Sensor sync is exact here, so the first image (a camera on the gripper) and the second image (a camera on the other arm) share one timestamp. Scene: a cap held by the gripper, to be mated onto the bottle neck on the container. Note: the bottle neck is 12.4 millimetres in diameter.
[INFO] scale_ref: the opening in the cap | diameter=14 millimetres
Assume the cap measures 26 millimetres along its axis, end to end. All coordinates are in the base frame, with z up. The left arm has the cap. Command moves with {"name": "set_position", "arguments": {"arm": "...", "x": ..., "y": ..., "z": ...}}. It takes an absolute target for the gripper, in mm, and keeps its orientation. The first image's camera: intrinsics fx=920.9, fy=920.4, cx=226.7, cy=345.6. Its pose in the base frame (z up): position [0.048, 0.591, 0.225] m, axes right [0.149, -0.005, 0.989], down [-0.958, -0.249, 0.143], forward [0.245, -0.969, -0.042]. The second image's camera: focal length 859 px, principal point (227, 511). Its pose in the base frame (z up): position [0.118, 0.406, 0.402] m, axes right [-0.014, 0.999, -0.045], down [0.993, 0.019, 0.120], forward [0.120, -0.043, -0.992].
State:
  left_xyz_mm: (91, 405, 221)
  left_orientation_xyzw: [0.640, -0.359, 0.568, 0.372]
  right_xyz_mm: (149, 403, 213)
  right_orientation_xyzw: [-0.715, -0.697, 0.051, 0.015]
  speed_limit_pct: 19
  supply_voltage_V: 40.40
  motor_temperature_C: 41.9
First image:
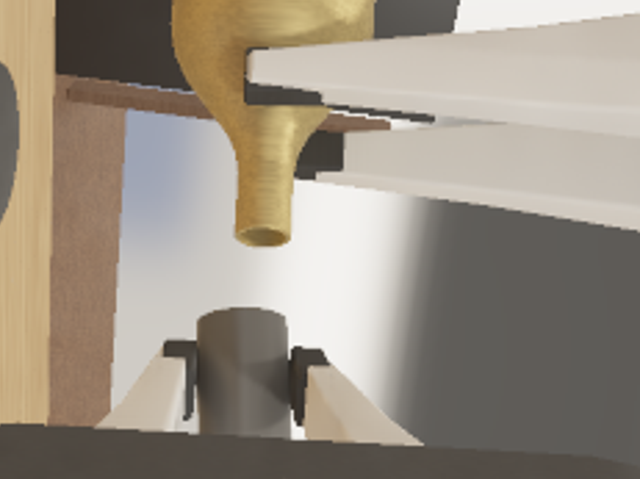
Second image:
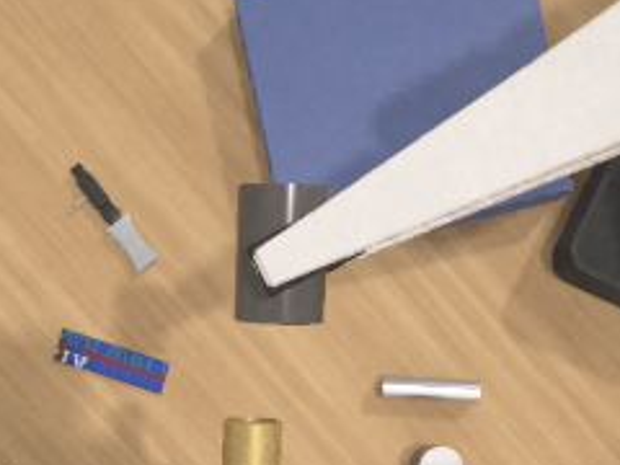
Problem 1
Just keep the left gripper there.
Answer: {"name": "set_position", "arguments": {"arm": "left", "x": 91, "y": 405, "z": 221}}
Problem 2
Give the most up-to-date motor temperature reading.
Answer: 41.9 C
